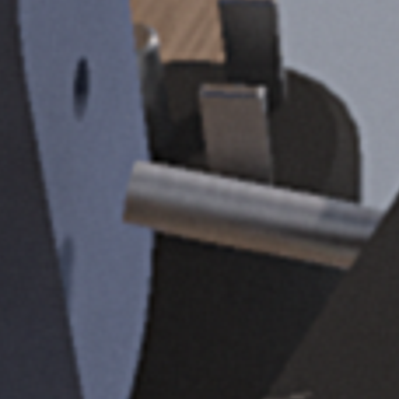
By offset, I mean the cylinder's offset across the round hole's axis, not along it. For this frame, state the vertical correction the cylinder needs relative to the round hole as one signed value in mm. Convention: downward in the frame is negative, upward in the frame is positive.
+6.9 mm

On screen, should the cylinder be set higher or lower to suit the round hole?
higher

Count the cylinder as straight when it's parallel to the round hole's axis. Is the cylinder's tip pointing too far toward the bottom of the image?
No

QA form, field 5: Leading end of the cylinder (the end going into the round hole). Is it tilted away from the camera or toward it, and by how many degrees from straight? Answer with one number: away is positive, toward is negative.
-5°
